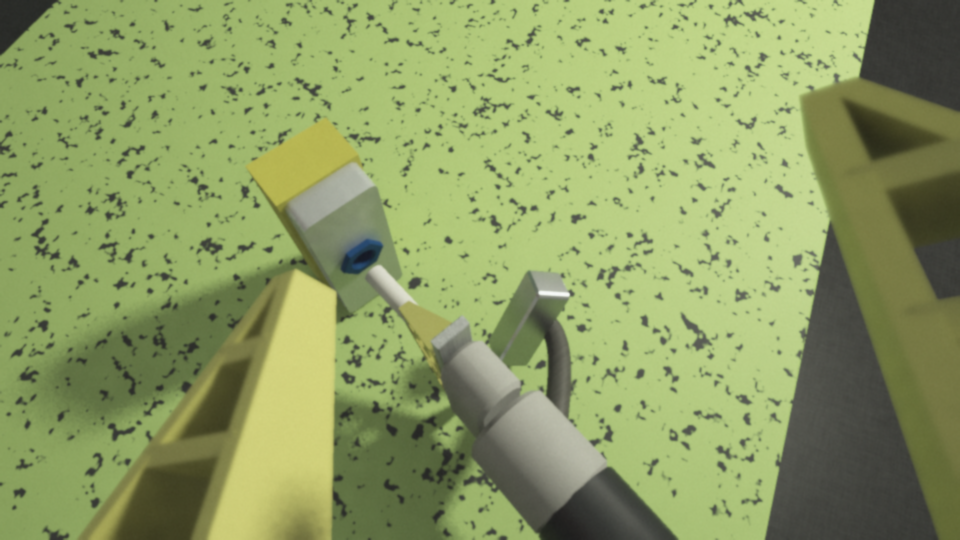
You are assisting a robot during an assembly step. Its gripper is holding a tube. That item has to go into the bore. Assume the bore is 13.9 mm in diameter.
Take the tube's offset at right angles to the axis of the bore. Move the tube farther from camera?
No
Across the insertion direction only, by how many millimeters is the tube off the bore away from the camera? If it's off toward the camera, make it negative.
+5.8 mm
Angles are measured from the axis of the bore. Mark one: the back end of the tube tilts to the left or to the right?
right
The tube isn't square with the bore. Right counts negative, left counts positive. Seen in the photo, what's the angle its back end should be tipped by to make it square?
4°
